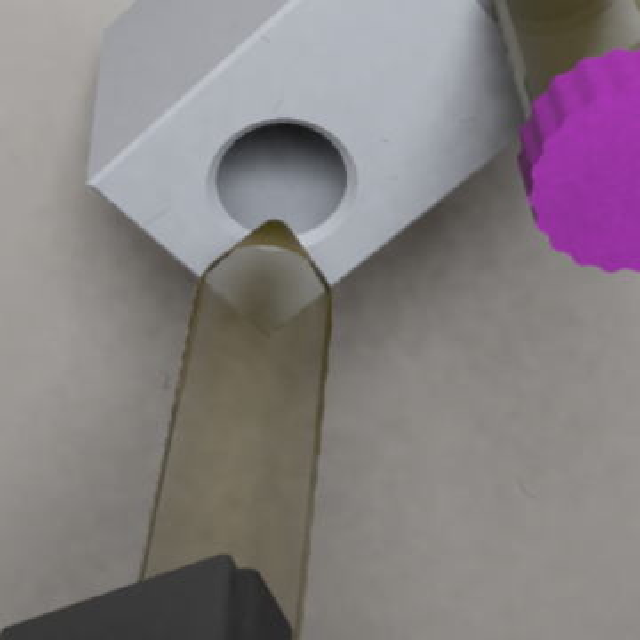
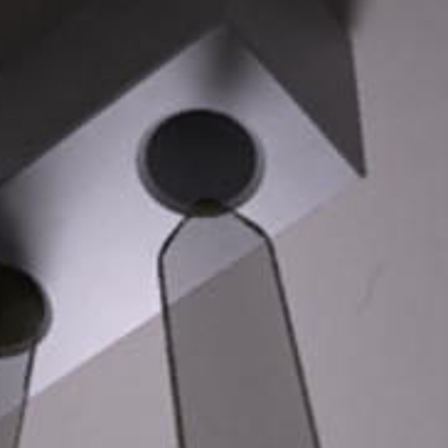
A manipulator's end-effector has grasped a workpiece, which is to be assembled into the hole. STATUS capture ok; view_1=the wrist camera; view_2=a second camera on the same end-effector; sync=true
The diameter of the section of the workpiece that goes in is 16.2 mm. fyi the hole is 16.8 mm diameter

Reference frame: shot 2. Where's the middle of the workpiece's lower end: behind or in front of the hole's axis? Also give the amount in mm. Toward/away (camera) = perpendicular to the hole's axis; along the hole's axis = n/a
0 mm
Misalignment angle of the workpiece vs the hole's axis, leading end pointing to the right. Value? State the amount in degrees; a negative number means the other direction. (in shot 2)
-7
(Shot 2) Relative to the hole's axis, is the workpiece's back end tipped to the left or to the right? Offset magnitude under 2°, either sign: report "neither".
right
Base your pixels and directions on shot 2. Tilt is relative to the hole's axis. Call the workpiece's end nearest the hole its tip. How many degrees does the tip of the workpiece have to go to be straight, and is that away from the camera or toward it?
2°, toward the camera
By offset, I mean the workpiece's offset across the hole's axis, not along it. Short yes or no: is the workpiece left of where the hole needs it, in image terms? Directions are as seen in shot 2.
No
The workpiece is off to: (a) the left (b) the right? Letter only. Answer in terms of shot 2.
b
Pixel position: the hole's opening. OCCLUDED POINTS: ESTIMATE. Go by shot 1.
(281, 186)
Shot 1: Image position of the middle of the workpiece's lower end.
(274, 233)
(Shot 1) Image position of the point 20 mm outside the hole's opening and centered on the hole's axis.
(287, 271)
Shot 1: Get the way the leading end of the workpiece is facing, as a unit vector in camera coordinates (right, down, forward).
[0.11, -0.63, 0.77]
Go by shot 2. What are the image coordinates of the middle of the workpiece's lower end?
(207, 209)
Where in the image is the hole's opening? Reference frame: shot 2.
(200, 163)
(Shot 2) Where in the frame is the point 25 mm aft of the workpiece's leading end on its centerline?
(224, 307)
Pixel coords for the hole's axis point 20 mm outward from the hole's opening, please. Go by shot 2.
(196, 237)
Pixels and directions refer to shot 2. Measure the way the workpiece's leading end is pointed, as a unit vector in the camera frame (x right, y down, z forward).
[-0.12, -0.57, 0.81]
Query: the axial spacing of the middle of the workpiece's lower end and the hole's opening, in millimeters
12
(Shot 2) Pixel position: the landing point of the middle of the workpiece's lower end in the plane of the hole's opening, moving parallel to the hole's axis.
(209, 165)
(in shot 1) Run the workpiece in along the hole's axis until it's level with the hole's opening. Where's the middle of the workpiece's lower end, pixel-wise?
(272, 184)
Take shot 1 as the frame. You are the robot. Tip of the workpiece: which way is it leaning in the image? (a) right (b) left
a
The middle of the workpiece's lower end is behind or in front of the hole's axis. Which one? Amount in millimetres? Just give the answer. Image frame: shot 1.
0 mm
